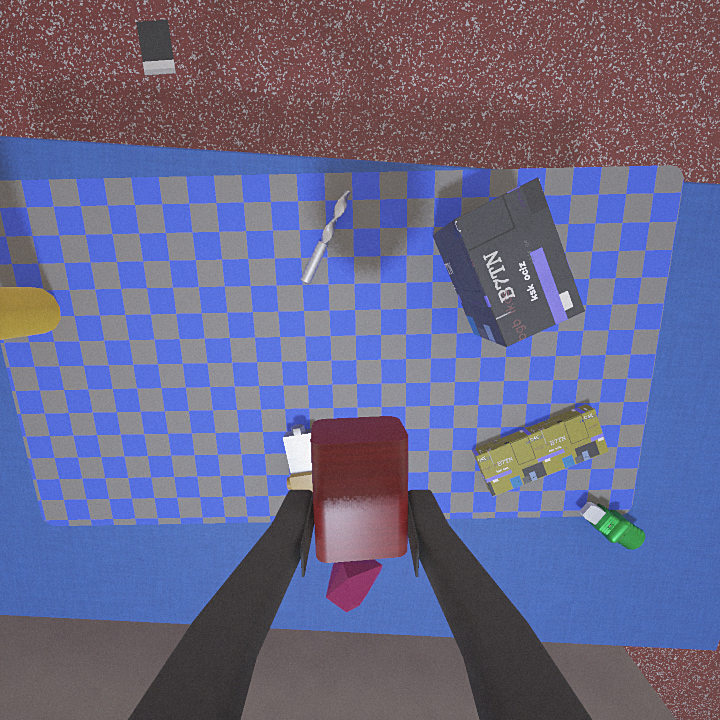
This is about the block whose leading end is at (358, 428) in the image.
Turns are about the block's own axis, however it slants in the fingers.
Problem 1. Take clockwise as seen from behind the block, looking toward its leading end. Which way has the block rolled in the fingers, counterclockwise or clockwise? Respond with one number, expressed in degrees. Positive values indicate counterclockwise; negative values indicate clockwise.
-5
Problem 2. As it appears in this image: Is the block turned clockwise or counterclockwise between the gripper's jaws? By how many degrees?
5° counterclockwise
